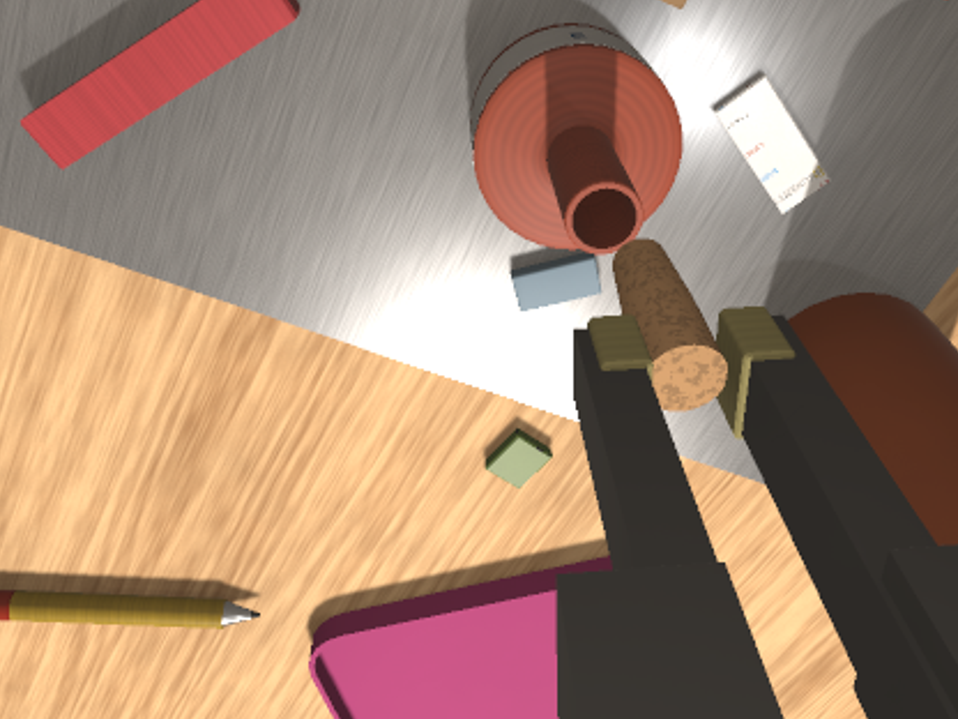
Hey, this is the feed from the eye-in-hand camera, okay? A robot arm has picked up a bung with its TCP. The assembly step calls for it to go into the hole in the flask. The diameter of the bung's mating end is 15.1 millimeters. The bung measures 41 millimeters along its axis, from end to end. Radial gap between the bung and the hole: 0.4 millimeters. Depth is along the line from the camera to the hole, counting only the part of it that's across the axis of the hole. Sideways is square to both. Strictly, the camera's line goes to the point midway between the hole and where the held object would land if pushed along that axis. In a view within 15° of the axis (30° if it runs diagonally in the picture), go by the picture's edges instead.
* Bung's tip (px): [639, 261]
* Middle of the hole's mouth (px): [604, 219]
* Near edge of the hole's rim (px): [592, 191]
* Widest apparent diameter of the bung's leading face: 55 px
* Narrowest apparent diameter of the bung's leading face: 44 px
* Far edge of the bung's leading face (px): [647, 282]
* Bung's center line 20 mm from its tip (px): [659, 313]
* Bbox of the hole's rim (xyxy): [572, 188, 636, 248]
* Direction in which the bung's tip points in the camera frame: [-0.08, -0.60, 0.79]
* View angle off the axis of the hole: 26°
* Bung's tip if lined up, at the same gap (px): [620, 260]
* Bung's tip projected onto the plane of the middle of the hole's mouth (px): [621, 220]
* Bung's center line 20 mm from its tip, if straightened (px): [658, 305]

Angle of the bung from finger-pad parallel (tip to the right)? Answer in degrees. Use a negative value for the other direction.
-1

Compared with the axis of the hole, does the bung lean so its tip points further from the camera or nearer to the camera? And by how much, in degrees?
6° nearer

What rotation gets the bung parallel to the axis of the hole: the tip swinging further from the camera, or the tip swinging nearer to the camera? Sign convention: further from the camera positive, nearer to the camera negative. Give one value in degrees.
6

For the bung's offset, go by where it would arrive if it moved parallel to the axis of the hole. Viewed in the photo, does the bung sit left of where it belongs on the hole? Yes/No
No

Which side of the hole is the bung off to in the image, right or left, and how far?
Right, 3.5 mm

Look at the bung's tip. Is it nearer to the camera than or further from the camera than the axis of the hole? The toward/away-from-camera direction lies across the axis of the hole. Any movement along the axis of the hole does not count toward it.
Further
